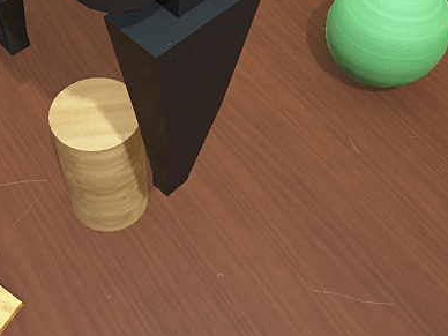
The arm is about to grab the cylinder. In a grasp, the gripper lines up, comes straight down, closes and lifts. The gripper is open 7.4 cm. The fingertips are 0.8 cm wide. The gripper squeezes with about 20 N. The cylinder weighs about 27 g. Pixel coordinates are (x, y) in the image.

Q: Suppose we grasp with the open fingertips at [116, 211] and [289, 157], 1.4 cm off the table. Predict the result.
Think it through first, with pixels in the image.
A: Way in: a finger hits the cylinder at [101, 150].
Answer: A finger hits the cylinder on the way in.
